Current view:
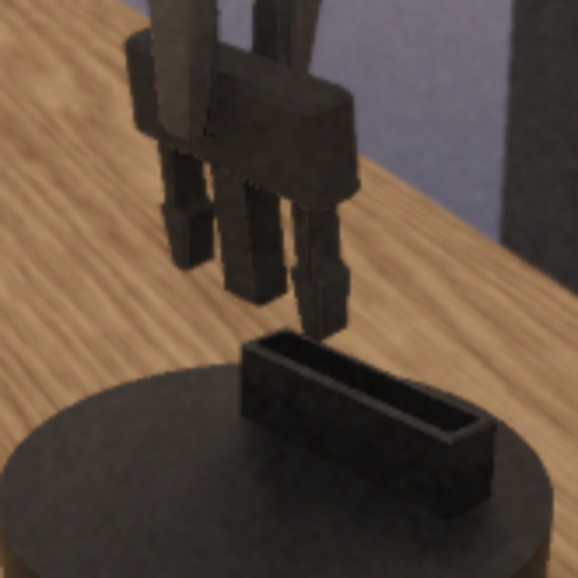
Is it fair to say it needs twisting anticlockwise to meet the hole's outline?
Yes
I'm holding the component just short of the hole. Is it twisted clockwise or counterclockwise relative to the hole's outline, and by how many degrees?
Clockwise, 3 degrees.
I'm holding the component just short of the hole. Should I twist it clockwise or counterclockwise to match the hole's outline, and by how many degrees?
Counterclockwise, 3 degrees.
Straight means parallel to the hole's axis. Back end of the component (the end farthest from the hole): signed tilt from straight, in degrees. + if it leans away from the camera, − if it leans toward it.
-7°
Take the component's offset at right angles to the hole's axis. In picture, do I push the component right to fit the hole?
Yes
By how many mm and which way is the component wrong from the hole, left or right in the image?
14.3 mm left
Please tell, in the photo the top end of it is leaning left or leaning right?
left
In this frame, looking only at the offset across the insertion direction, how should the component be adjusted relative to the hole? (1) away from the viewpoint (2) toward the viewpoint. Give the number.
2
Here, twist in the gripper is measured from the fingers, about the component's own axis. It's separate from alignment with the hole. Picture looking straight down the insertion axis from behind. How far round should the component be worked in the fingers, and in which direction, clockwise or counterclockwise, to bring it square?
3° counterclockwise
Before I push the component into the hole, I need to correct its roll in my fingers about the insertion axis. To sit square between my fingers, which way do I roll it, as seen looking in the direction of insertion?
Counterclockwise
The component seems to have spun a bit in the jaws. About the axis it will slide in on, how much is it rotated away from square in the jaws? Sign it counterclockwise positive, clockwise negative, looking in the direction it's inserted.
-3°
